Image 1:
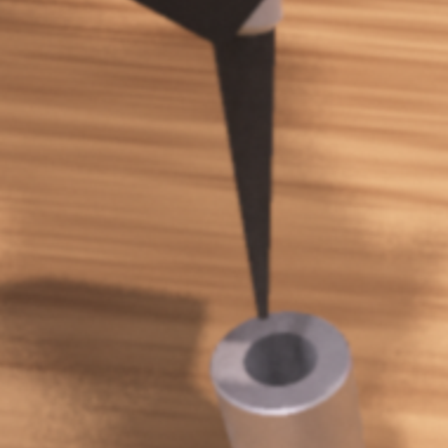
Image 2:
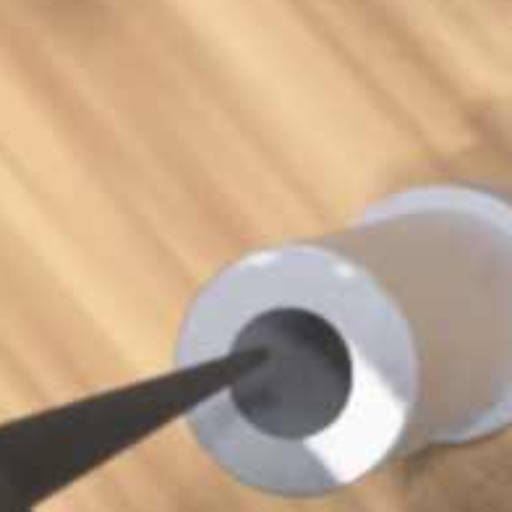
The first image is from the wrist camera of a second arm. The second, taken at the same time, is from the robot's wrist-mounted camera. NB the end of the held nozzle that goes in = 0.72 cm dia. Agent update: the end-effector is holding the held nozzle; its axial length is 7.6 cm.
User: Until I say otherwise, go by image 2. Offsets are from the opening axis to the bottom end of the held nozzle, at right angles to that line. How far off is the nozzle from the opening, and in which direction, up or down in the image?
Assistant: 2 mm up

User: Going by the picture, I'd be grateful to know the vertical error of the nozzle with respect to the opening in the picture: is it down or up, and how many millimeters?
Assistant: Up, 2 mm

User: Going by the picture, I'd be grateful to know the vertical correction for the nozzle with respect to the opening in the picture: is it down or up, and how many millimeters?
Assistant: Down, 2 mm

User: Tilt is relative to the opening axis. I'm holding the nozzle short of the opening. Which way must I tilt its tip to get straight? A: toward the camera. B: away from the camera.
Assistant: B

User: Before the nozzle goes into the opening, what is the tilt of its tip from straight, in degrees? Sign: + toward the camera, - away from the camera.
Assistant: +14.5°

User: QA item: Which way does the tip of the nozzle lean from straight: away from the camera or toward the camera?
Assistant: The tip leans 14.5° toward the camera.

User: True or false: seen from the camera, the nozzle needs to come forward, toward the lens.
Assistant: False

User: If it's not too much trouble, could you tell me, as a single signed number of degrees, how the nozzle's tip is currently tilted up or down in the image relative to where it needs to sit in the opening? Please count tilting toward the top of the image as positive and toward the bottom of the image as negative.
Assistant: +2.6°
